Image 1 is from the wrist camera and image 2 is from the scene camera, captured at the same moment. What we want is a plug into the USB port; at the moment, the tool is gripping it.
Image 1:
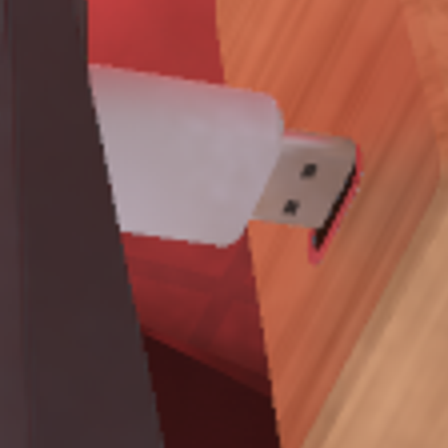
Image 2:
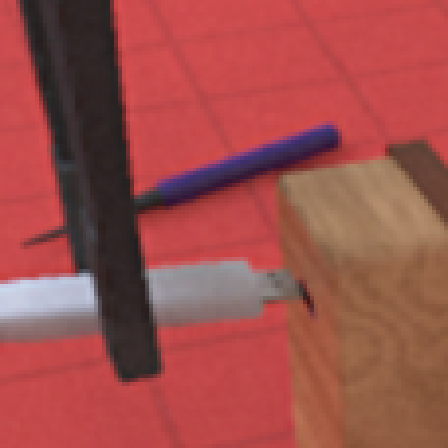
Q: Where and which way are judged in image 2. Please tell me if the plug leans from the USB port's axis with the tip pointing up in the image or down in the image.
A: down
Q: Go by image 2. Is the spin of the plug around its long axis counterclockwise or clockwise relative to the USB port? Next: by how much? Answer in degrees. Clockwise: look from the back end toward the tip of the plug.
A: 0°
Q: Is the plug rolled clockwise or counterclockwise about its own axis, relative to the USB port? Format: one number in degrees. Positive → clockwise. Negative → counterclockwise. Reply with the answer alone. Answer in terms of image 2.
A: 0
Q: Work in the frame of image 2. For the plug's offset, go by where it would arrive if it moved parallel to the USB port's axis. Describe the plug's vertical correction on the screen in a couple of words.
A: Move it down
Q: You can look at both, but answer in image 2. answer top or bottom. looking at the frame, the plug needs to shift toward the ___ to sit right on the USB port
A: bottom
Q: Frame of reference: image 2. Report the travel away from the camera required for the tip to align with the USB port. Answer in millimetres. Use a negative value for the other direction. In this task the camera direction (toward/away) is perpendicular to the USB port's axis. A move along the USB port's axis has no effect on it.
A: -1.8
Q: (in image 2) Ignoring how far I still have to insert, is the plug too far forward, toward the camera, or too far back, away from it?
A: It's too far back.
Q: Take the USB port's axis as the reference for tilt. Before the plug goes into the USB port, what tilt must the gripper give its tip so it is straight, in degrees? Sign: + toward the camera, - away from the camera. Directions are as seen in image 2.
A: +4°
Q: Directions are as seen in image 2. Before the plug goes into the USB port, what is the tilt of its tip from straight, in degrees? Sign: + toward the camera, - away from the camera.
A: -4°
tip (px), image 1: (336, 184)
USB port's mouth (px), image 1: (334, 205)
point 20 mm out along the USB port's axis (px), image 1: (86, 147)
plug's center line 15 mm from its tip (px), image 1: (151, 155)
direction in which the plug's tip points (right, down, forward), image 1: [0.91, 0.19, 0.37]
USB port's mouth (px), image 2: (307, 298)
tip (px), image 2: (294, 284)
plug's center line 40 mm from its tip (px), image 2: (45, 309)
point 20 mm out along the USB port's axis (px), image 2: (186, 323)
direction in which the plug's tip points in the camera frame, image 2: [0.92, -0.13, 0.36]
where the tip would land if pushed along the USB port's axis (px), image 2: (301, 282)
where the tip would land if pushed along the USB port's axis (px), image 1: (351, 188)
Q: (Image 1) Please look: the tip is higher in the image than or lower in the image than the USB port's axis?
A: higher
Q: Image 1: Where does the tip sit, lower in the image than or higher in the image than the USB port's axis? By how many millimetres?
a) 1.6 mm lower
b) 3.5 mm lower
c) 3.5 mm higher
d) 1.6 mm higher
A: d
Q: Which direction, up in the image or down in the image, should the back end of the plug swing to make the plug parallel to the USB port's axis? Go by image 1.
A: up
